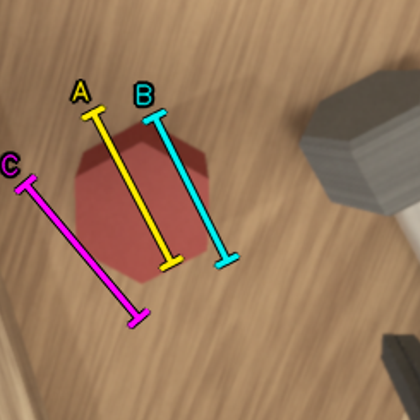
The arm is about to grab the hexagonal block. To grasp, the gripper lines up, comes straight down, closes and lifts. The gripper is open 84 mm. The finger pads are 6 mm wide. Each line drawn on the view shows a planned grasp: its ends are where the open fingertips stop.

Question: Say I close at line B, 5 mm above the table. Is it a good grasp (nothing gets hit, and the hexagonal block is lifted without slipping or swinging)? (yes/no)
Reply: no
